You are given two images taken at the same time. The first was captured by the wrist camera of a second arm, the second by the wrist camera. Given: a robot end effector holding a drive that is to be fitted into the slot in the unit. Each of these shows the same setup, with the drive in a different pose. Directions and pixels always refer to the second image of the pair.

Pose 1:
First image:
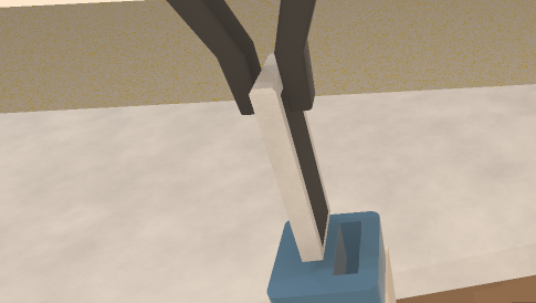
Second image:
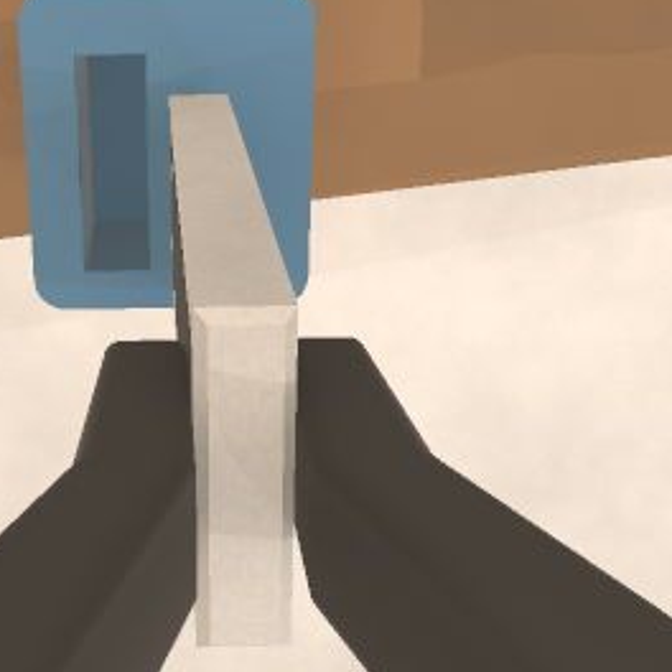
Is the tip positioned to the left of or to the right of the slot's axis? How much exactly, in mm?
17 mm right
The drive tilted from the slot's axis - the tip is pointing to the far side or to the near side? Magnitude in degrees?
1° to the far side
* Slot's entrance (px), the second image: (114, 167)
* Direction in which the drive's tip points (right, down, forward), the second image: [0.01, -0.30, 0.96]

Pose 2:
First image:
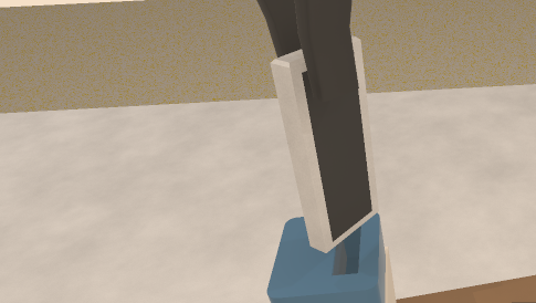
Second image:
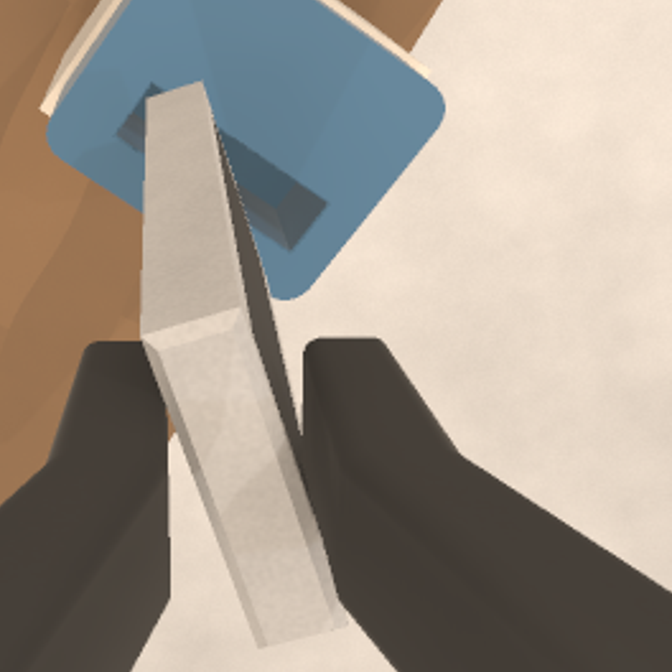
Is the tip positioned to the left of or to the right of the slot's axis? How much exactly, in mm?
4 mm left
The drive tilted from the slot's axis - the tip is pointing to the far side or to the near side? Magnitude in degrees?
2° to the near side
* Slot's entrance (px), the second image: (222, 170)
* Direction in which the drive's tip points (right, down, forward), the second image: [0.02, -0.32, 0.95]
